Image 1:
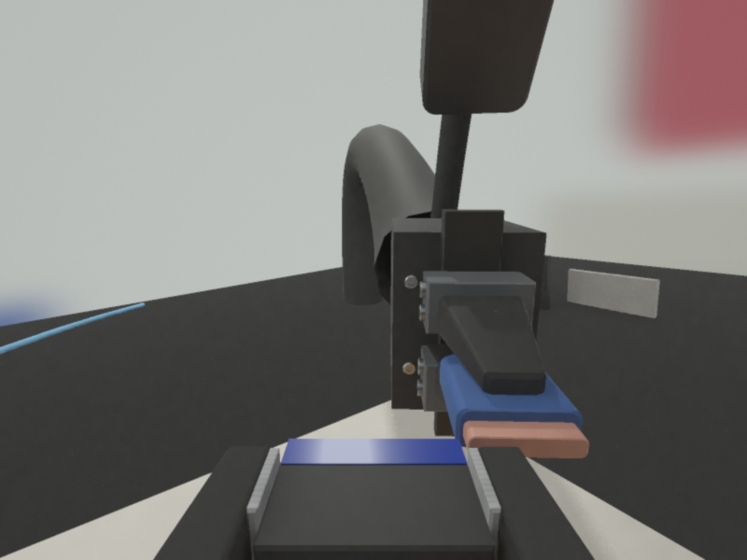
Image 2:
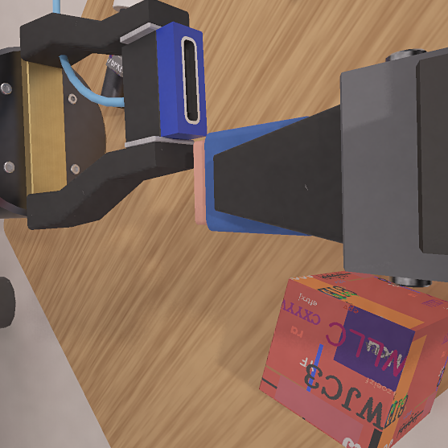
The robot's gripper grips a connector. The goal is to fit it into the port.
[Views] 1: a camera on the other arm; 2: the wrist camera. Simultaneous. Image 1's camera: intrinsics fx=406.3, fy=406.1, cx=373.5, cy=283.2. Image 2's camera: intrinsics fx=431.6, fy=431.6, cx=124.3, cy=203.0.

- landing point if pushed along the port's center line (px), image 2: [190, 183]

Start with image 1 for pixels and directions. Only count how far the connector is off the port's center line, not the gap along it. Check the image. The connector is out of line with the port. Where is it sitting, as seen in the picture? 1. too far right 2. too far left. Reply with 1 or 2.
1

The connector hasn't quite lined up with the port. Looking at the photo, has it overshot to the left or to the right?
It has overshot to the right.
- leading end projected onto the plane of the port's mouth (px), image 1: [534, 458]
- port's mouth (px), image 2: [190, 80]
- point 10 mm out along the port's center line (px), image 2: [217, 71]

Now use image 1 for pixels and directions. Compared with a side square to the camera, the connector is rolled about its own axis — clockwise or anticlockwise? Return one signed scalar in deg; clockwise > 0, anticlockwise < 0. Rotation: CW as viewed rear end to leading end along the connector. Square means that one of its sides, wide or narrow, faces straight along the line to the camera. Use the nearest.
-29
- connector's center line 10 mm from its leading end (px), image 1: [513, 420]
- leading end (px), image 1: [528, 448]
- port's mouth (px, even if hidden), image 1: [373, 468]
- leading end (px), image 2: [198, 183]
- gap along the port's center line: 3.2 mm

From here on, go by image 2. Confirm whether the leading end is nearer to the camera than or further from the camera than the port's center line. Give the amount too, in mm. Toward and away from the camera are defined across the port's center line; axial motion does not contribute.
9.2 mm nearer

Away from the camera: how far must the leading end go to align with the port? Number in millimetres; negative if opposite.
+9.2
